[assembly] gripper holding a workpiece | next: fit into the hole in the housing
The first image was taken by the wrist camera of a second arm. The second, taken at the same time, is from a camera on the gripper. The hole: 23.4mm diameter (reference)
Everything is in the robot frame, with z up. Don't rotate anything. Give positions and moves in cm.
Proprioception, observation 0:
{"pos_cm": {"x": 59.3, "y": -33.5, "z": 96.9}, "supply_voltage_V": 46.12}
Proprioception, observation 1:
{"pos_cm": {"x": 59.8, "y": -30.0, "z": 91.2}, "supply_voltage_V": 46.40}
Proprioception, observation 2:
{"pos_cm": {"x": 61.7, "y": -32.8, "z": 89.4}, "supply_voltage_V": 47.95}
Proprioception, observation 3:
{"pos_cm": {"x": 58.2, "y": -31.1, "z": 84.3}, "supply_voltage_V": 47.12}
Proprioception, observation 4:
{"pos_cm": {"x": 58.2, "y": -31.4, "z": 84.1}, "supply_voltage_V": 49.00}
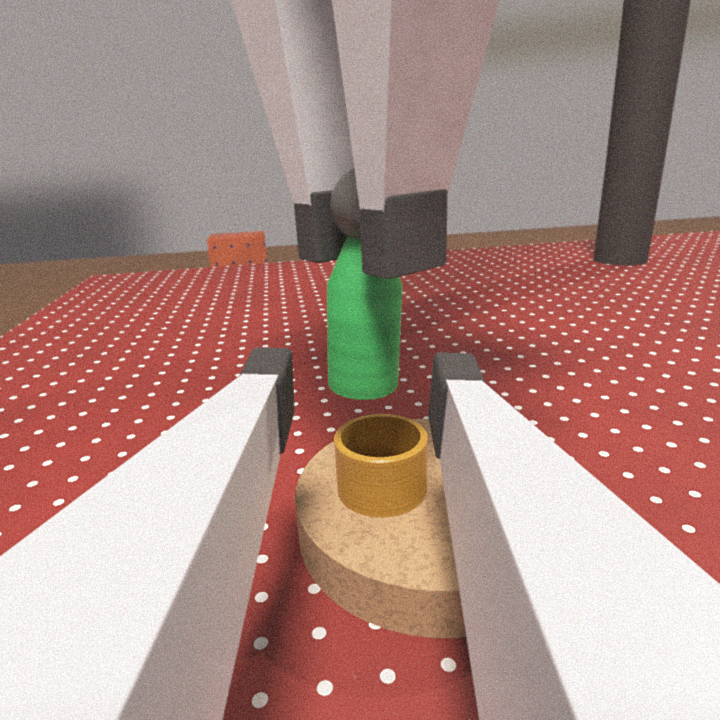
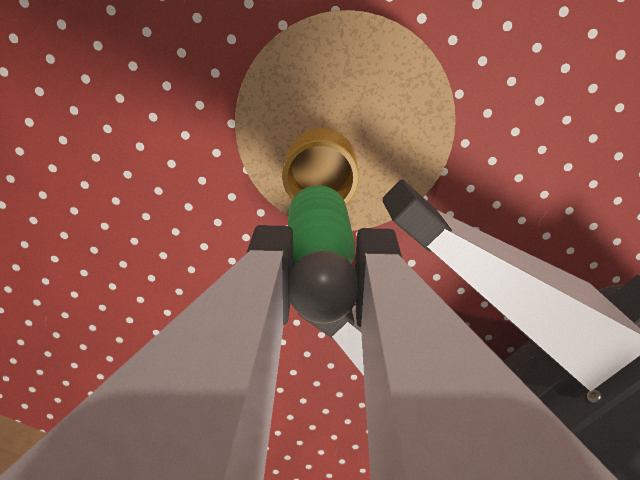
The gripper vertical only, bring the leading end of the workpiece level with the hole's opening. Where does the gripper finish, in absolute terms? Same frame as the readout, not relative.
{"x": 58.2, "y": -31.4, "z": 82.3}
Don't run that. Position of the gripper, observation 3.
{"x": 58.2, "y": -31.1, "z": 84.3}
